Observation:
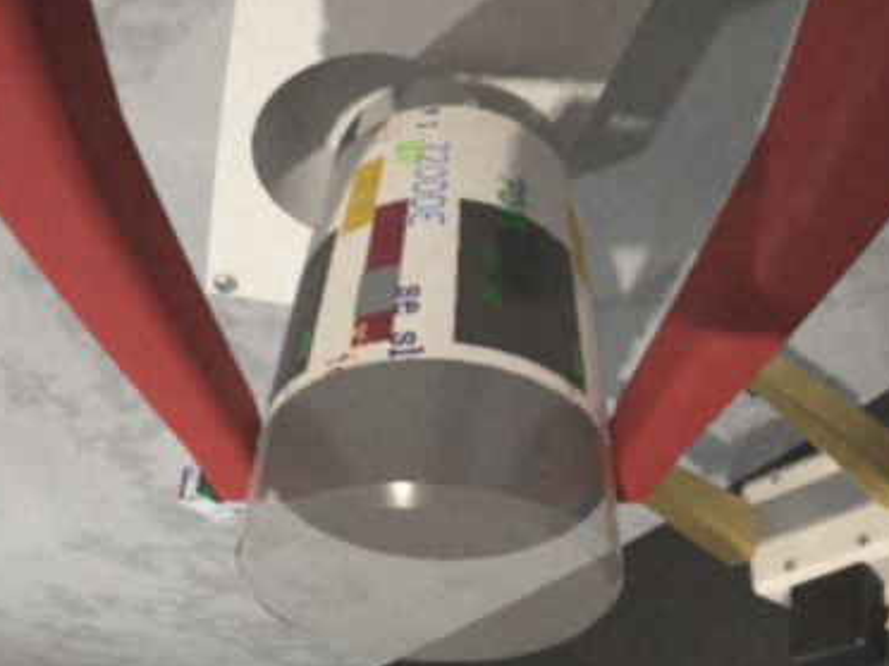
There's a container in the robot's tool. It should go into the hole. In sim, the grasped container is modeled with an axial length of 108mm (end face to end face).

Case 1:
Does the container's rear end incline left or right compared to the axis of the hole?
Left
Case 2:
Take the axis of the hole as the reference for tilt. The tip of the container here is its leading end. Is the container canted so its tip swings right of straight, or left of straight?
Right
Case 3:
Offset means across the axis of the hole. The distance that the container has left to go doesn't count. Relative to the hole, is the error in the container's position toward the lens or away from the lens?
Away from the lens
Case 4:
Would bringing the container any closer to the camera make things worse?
No
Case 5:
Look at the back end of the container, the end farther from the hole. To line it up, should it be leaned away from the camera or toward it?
Away
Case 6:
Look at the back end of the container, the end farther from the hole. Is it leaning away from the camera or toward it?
Toward it
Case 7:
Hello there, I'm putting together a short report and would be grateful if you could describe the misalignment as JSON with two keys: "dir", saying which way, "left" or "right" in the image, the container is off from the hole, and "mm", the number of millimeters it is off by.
{"dir": "right", "mm": 20}
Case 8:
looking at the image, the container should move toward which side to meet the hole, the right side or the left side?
the left side
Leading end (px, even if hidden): (452, 178)
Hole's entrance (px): (371, 157)
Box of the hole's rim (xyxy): [251, 53, 493, 242]
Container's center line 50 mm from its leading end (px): (444, 320)
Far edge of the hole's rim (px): (374, 242)
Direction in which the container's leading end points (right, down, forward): [0.06, -0.81, 0.59]
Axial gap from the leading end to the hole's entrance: 5 mm
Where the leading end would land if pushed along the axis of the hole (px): (451, 166)
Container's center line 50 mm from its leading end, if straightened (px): (458, 337)
